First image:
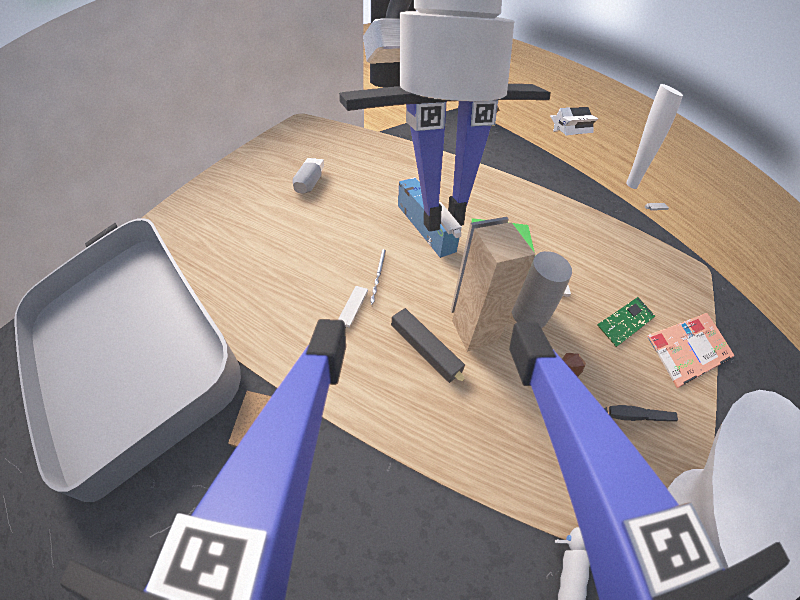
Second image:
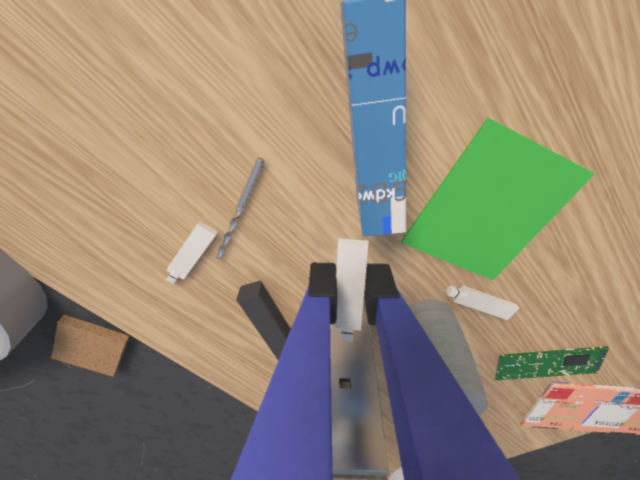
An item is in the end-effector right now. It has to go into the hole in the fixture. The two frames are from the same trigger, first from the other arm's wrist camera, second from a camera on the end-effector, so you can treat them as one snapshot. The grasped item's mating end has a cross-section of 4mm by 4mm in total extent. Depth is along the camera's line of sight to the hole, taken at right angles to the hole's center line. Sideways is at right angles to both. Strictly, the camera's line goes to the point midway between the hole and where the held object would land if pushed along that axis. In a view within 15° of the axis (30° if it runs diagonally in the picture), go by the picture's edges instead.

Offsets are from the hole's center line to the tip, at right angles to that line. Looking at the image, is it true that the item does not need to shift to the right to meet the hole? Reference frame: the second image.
No
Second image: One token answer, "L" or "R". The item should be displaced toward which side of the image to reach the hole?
R
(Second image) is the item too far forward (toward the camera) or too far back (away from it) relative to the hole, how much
too far back, 2 mm
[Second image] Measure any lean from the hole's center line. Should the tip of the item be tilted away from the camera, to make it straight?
Yes
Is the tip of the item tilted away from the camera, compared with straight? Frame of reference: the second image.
No
